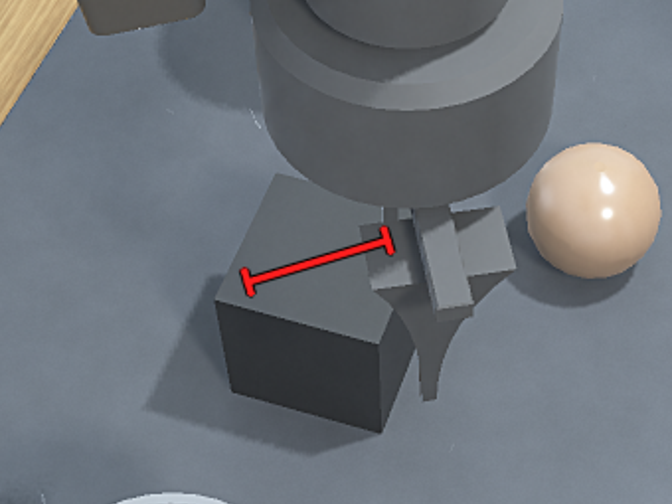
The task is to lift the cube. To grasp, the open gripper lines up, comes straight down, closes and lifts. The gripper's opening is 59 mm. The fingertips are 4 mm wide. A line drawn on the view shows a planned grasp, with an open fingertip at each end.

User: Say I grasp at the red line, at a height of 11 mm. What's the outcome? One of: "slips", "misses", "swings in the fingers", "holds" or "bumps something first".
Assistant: slips
